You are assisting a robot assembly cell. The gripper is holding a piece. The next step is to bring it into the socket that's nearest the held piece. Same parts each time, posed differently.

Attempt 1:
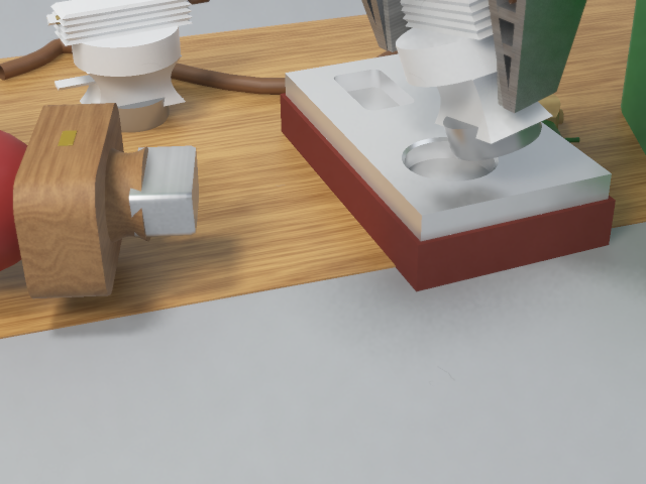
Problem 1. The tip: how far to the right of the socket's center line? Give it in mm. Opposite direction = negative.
+13.3
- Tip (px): (497, 141)

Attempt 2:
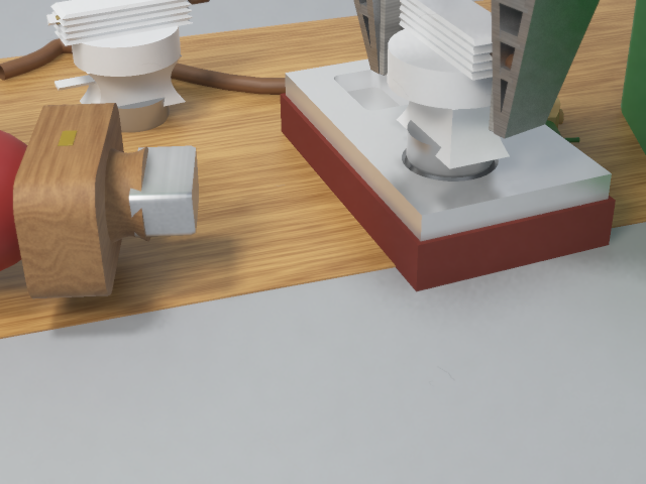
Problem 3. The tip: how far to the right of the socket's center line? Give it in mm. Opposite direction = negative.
0.0
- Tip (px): (449, 158)

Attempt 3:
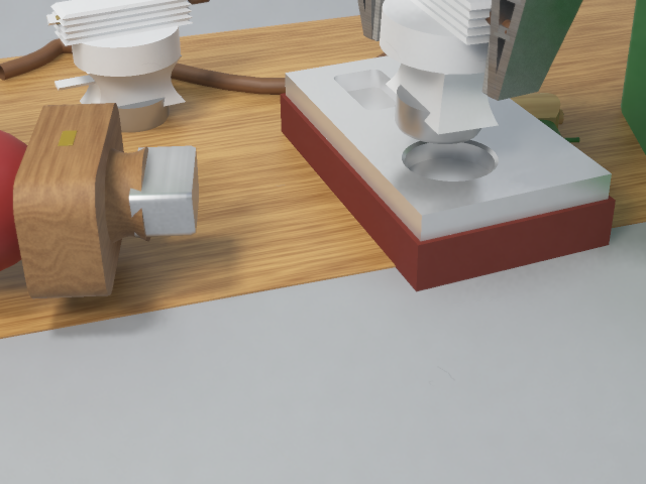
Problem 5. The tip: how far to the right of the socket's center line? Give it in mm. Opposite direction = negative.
-4.1
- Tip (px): (437, 124)

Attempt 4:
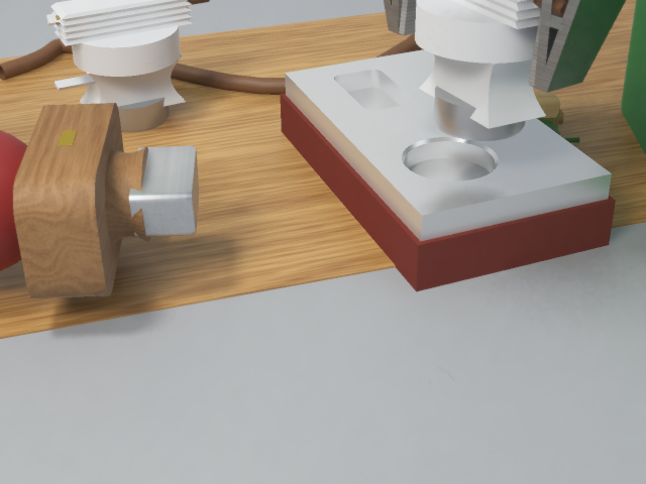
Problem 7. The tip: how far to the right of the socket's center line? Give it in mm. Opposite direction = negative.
+7.7
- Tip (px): (478, 124)

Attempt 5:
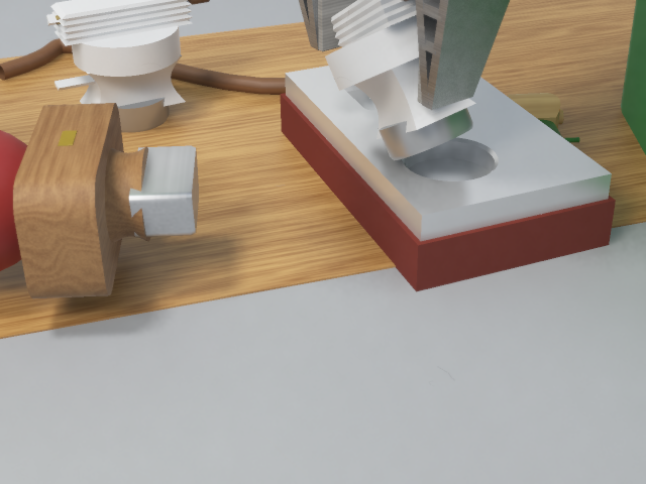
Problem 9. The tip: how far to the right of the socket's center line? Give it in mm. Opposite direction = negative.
-5.2
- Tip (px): (432, 143)

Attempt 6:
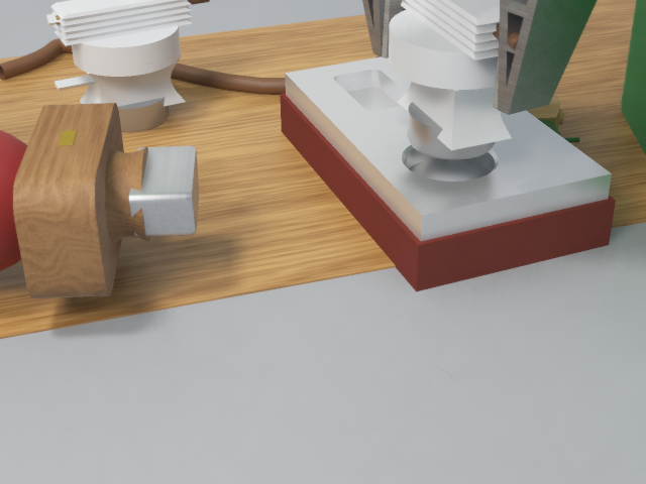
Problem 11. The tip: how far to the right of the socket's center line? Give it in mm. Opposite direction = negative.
+0.2
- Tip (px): (451, 140)

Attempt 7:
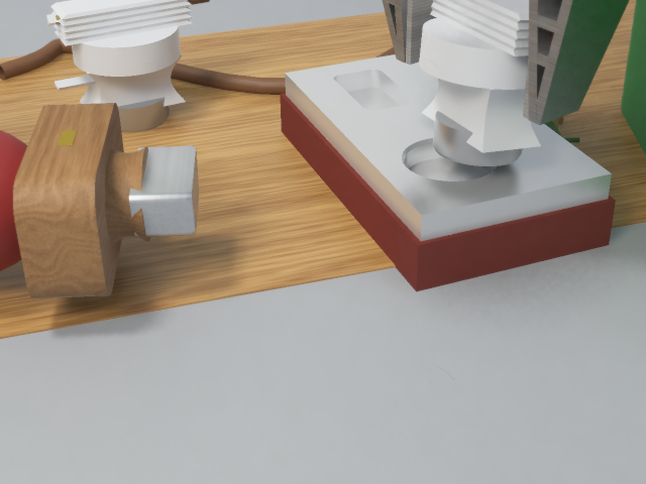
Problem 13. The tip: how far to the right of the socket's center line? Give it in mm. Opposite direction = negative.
+7.7
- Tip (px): (476, 150)

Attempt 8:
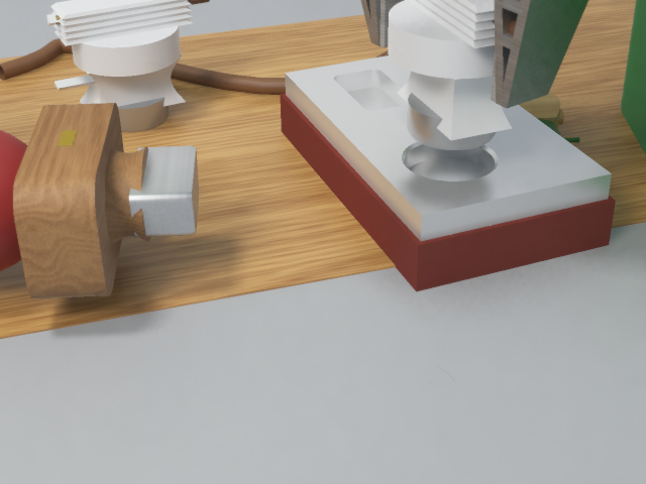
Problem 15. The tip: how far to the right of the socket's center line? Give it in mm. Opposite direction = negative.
0.0
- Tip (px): (451, 131)
